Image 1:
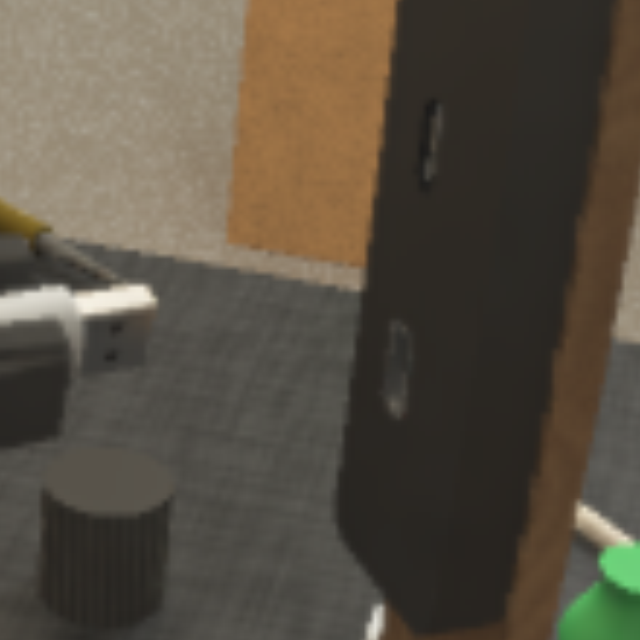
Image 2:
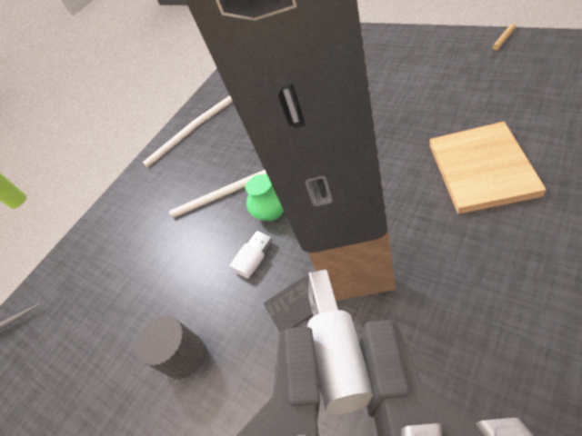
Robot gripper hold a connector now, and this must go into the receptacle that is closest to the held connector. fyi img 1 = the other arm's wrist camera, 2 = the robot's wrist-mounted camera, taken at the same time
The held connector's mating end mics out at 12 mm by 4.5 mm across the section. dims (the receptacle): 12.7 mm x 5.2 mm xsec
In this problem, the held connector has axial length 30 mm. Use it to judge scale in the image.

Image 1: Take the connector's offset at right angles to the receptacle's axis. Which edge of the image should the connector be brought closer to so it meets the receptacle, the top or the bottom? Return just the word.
bottom
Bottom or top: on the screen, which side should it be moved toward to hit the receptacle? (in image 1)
bottom
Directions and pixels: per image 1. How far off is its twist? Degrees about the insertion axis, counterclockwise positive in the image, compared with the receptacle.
-14.3
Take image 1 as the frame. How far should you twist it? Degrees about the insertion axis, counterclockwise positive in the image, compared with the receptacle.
+14.3
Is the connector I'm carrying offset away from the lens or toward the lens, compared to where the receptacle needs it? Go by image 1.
It's offset toward the lens.
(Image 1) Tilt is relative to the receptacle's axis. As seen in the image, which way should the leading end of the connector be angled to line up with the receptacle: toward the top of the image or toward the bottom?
bottom
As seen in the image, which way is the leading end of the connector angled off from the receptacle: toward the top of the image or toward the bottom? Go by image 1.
top
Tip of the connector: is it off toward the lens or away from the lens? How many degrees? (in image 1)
Away from the lens, 5.2°
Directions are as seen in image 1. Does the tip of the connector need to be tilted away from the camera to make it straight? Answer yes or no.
no
